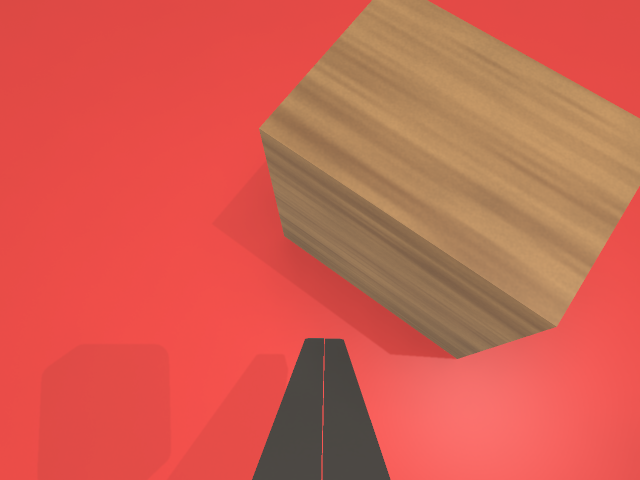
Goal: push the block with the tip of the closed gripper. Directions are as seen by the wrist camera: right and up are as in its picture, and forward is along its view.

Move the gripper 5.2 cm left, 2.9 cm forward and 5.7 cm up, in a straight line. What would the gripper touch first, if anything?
Nothing

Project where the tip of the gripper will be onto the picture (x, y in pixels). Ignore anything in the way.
(159, 149)

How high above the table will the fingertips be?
4.5 cm

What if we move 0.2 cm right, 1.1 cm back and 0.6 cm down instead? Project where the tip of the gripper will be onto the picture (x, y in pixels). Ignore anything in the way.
(332, 381)
